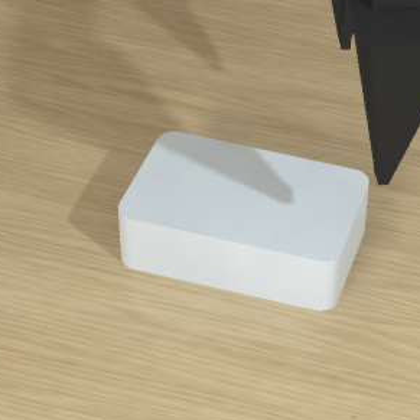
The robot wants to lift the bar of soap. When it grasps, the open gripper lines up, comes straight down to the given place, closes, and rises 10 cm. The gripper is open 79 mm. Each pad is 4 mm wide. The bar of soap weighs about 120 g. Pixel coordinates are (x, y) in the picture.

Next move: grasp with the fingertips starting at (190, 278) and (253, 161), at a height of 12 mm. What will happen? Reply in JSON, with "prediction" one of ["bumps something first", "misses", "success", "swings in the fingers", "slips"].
{"prediction": "success"}
